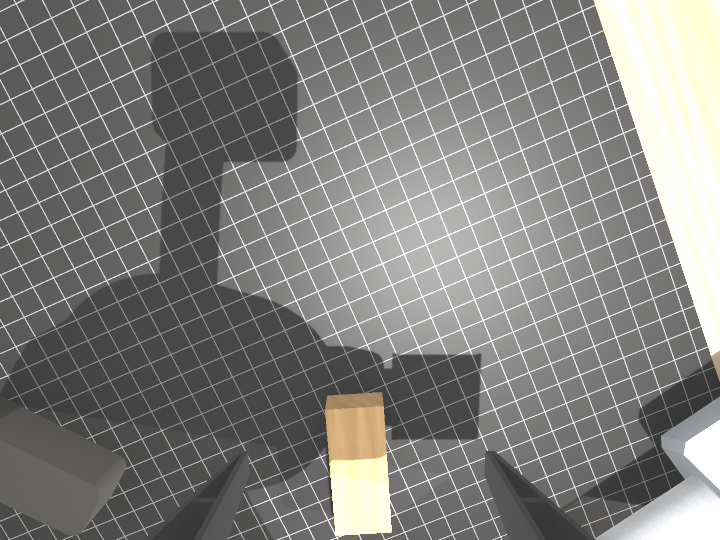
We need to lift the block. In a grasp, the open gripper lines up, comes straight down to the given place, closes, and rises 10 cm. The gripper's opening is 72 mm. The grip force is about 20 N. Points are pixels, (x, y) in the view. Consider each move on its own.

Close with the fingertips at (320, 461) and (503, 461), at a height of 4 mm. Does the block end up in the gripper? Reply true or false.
true

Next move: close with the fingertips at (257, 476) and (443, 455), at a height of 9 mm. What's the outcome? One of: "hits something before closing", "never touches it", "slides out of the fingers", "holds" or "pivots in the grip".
holds

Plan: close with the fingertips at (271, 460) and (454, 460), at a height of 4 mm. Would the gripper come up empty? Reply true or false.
false

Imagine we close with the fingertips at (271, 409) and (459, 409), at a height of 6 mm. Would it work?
Yes

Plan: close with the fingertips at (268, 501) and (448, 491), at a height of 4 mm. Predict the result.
It's held firmly, and lifts cleanly.

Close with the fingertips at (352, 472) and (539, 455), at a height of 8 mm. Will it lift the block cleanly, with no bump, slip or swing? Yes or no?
No

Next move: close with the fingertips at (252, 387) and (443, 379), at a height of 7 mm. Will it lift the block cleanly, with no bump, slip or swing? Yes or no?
No

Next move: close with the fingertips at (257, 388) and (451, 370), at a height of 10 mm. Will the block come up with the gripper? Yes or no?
No
